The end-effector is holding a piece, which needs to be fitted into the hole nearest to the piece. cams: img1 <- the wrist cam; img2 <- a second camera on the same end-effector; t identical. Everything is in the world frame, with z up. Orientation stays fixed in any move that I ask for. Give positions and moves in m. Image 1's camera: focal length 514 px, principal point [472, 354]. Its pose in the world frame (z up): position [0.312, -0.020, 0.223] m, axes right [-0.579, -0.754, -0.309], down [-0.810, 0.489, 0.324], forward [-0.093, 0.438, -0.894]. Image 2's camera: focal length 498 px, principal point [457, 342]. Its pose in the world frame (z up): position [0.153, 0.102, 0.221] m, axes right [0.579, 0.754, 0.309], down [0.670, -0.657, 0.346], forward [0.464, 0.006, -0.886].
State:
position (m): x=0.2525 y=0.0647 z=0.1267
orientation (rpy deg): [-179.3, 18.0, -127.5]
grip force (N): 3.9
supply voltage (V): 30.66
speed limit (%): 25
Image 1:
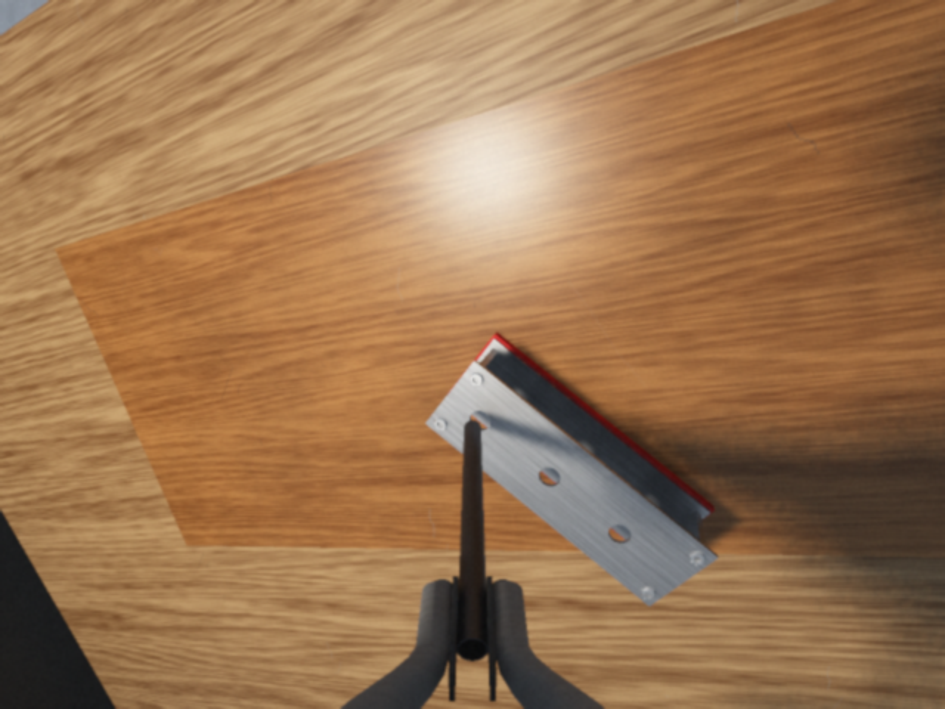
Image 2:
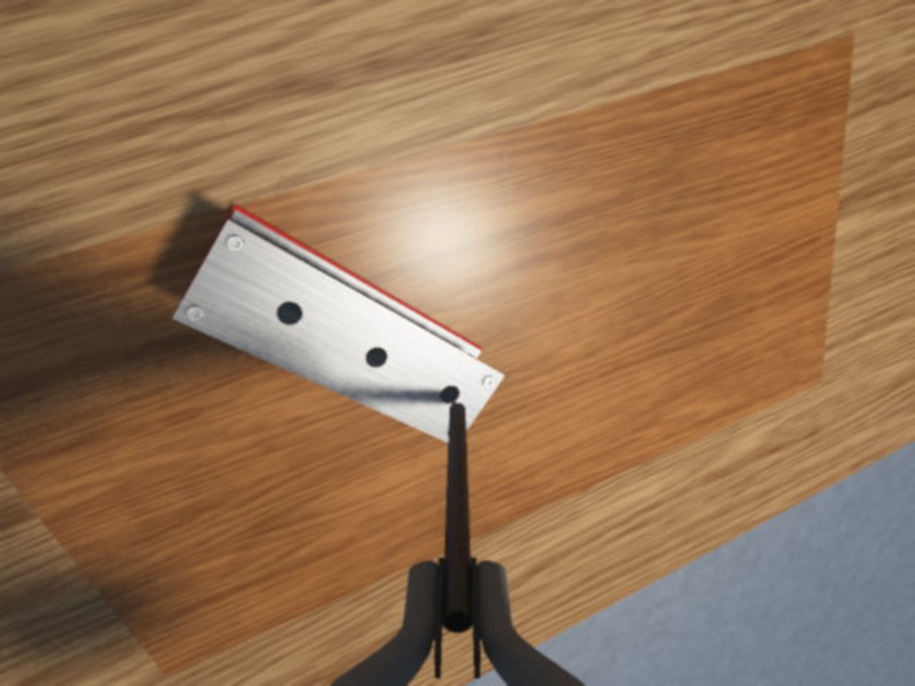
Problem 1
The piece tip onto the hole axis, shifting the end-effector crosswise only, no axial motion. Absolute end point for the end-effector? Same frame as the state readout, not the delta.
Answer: x=0.2510 y=0.0658 z=0.1267
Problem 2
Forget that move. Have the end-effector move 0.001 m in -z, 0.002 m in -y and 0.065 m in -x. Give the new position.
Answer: x=0.1875 y=0.0627 z=0.1257
